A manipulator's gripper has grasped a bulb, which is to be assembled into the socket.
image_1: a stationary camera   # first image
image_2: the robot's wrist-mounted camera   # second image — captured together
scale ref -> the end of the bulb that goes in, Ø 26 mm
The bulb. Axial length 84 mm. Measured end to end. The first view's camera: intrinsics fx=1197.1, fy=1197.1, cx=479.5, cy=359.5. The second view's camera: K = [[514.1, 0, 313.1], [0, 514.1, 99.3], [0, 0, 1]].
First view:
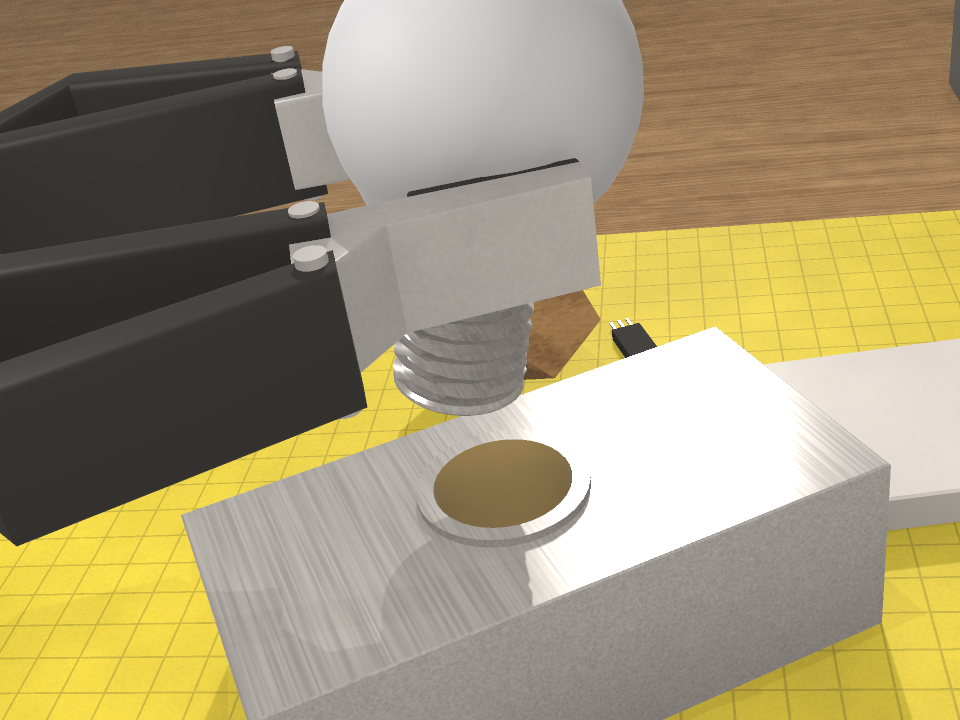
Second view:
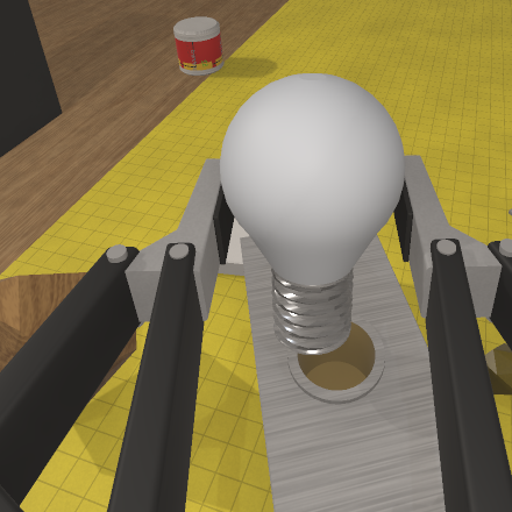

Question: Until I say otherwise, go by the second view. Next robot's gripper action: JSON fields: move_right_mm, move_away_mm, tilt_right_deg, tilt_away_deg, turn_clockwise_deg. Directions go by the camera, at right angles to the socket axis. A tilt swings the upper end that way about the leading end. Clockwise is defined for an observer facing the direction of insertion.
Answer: {"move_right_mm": 7.9, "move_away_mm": 4.6, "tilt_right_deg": -1, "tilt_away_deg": -12, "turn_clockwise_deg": 0}
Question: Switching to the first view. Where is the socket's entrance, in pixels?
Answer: (502, 481)
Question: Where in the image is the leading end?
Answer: (458, 381)
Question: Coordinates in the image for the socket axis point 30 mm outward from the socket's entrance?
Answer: (481, 352)
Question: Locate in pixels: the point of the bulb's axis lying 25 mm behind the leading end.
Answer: (468, 265)
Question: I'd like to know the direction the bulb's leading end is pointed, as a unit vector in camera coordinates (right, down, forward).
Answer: [-0.08, 0.85, 0.52]
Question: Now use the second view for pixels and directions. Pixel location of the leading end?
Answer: (312, 327)
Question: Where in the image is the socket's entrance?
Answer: (336, 352)
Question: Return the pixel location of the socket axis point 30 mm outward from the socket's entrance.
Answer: (336, 294)
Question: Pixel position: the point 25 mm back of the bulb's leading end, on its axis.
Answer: (312, 261)
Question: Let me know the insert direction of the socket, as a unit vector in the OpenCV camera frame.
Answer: [0.02, 0.87, 0.49]
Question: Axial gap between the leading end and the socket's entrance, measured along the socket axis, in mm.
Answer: 19.8 mm
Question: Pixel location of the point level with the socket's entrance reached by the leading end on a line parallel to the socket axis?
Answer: (313, 364)
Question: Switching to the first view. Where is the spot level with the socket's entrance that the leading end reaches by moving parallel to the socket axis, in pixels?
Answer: (472, 463)
